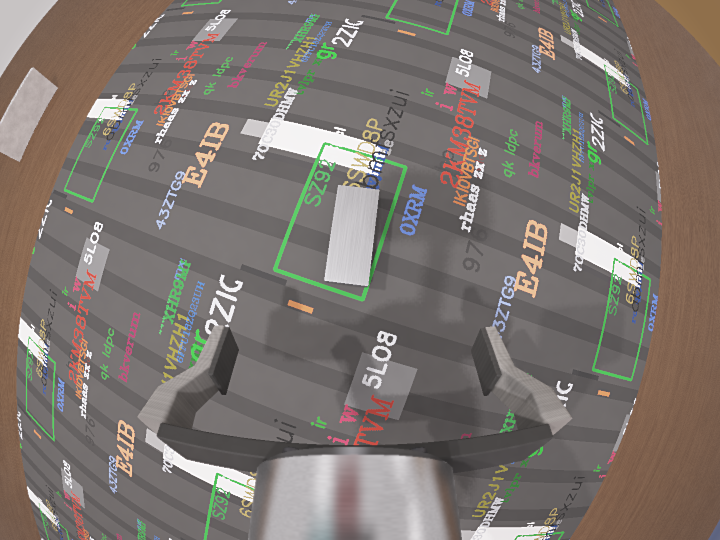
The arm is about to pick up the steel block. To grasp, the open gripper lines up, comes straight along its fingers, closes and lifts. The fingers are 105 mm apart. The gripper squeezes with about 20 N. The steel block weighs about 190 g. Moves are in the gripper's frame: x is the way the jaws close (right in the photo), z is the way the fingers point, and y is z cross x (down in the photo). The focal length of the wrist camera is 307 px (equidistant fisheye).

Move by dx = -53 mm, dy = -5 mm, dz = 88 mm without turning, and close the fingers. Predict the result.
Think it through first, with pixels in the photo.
Open fingertips: (200, 227) and (354, 225)
Their height above the table: 8 mm
Way in: a finger hits the steel block at (365, 251).
Answer: A finger hits the steel block on the way in.
